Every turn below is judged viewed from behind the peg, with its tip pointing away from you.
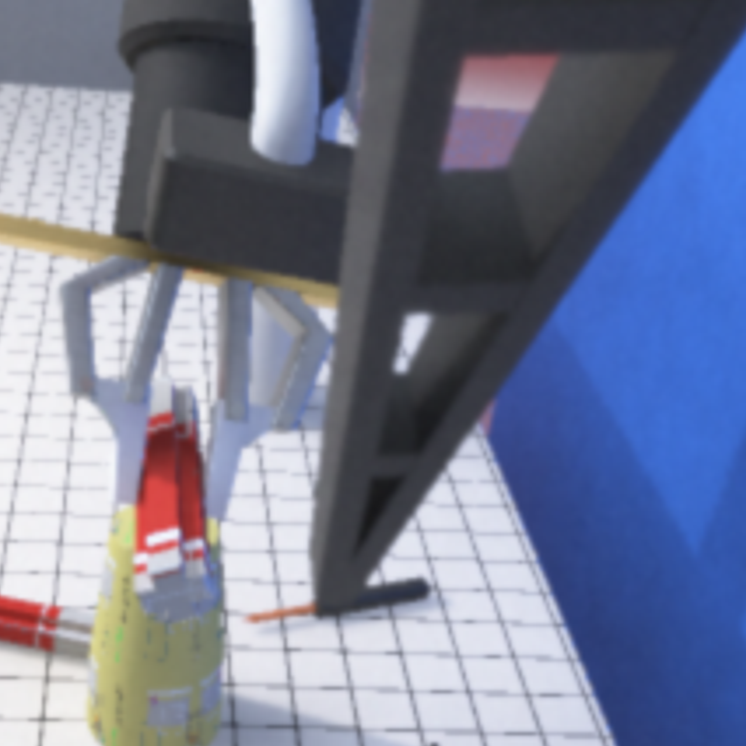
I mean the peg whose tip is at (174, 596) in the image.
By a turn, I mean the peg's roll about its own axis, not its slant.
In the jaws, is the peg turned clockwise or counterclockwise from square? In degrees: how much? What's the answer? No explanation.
29 deg clockwise
